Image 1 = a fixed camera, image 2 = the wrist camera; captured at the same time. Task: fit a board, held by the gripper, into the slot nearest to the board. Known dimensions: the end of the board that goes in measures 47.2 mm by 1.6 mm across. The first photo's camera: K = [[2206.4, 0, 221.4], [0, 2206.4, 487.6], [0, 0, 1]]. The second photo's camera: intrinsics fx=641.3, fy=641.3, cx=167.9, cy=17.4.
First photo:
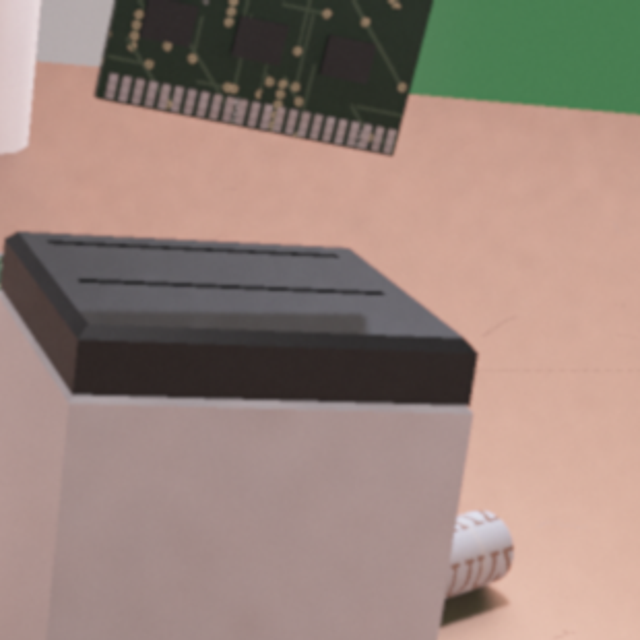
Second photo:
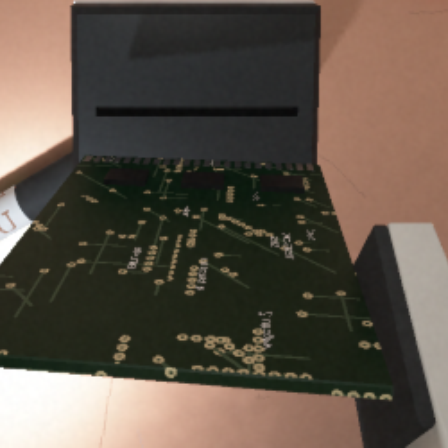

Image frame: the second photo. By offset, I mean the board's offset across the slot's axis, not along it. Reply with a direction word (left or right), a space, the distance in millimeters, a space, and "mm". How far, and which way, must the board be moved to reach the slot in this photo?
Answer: right 1.1 mm

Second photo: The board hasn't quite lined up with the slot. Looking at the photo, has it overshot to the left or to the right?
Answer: It has overshot to the left.

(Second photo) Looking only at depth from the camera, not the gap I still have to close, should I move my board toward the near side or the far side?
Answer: Toward the near side.

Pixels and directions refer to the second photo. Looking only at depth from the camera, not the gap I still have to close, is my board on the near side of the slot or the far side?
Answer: It's on the far side.

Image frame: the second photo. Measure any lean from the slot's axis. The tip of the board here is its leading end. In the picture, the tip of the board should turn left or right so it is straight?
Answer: left
